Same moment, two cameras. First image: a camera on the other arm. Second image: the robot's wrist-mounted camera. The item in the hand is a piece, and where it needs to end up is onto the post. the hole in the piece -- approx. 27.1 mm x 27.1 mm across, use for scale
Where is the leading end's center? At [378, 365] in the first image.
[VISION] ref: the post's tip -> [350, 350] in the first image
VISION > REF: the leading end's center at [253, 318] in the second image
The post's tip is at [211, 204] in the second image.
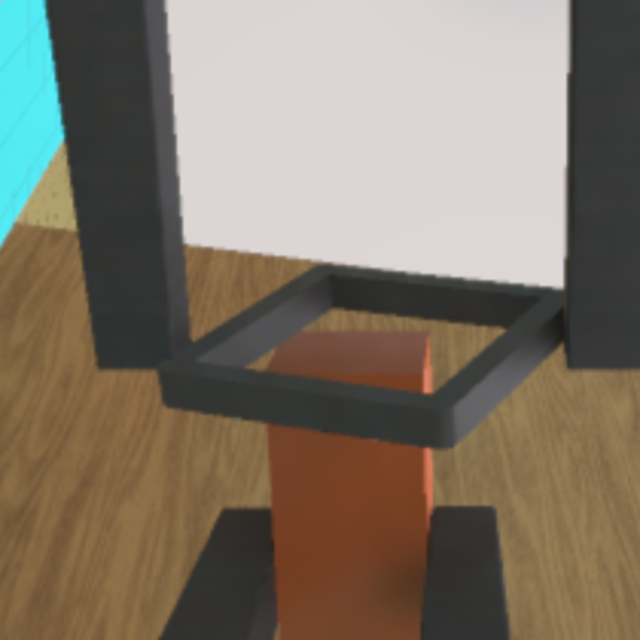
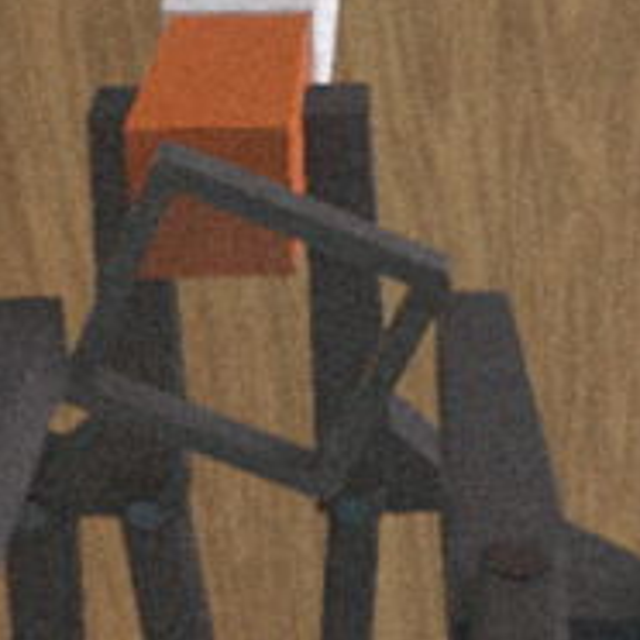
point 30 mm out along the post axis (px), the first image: [341, 84]
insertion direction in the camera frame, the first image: [0.00, 0.94, 0.35]
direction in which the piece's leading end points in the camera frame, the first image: [0.05, 0.90, 0.44]
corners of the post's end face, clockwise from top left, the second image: [123, 128], [289, 126], [295, 276], [136, 278]
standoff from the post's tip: 2 mm
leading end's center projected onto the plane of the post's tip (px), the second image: [255, 309]
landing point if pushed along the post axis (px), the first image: [379, 384]
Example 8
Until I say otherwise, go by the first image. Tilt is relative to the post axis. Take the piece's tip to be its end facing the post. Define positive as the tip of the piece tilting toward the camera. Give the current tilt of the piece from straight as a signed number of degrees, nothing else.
-6
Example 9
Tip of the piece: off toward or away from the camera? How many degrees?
Away, 6°
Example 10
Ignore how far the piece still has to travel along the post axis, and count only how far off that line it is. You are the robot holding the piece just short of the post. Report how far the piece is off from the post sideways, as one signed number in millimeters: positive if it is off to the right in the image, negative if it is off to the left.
+3 mm
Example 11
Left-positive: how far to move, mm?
3 mm
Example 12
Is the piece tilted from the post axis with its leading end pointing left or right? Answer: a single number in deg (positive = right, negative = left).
4
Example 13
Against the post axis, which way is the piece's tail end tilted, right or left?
left
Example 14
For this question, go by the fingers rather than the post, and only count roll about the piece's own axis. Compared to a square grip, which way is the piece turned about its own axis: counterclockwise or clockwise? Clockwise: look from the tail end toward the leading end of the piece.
clockwise
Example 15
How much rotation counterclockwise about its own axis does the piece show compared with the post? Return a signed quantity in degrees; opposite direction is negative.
-25
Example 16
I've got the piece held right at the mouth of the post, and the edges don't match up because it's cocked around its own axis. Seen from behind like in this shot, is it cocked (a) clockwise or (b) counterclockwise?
a
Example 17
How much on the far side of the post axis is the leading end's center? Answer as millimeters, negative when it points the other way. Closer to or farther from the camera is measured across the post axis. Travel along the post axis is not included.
-13
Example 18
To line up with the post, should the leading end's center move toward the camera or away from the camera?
away
